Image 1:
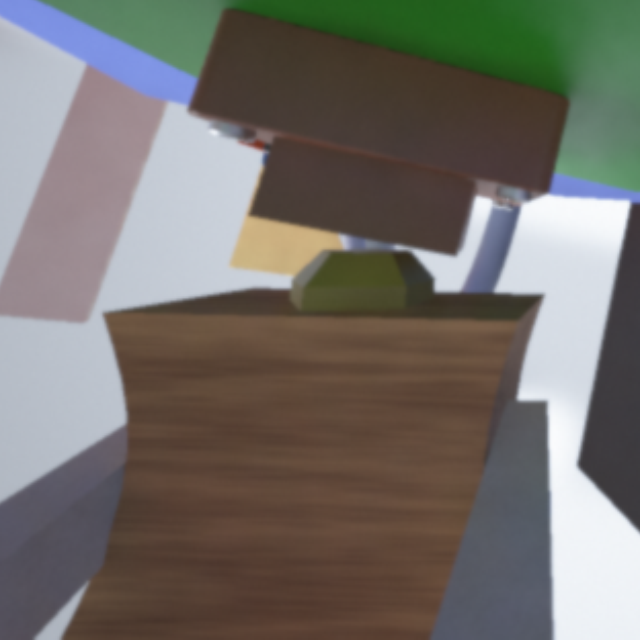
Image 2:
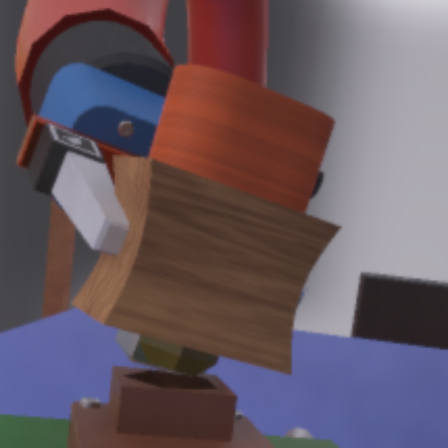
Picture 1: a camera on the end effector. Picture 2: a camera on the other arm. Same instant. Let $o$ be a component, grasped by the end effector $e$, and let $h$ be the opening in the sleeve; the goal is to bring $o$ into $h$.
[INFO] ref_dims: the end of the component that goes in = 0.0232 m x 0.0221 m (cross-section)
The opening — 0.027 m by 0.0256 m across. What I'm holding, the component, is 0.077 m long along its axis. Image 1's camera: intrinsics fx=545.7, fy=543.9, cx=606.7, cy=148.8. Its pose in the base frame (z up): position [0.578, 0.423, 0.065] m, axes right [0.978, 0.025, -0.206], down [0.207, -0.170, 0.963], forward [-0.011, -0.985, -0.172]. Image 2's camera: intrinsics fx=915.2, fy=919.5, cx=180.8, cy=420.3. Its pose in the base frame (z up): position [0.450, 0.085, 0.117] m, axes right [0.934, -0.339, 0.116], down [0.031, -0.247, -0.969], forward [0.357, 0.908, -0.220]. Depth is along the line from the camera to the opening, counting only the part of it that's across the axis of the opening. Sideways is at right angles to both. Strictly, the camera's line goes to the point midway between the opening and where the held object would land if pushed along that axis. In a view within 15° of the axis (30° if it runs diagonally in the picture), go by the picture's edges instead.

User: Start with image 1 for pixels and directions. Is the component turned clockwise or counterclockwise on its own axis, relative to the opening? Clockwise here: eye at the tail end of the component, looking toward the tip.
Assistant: counterclockwise

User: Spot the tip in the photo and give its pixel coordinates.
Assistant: (366, 250)

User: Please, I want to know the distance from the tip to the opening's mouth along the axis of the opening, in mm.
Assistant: 2.4

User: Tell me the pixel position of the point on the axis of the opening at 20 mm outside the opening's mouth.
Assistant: (342, 347)

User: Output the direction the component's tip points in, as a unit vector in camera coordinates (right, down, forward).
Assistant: [0.02, -0.99, 0.14]

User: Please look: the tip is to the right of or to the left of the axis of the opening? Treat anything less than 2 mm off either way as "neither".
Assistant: neither

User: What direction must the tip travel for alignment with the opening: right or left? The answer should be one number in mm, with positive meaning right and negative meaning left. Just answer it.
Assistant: 0.6

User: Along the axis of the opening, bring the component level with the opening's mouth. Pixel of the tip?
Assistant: (370, 236)

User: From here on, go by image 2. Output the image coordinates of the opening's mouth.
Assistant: (172, 380)

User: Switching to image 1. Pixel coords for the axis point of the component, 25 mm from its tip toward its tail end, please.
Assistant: (353, 405)

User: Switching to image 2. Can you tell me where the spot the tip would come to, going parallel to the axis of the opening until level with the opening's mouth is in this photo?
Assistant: (170, 375)

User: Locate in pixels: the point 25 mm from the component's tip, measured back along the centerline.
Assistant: (198, 282)

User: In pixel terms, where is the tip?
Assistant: (171, 367)

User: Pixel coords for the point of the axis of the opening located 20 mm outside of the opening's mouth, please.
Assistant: (180, 308)

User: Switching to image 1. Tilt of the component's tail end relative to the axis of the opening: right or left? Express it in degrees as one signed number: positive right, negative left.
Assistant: 11

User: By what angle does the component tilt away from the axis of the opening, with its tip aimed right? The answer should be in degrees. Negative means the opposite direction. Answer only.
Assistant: -11

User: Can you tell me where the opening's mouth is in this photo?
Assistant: (374, 235)

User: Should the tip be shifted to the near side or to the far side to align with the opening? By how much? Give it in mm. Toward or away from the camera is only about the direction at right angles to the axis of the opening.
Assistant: Hard to tell from this view: somewhere between 4.0 mm to the near side and 10.0 mm to the far side. I'd look again from closer, or from another side.

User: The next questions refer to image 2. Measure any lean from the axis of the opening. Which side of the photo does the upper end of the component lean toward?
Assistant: The right.
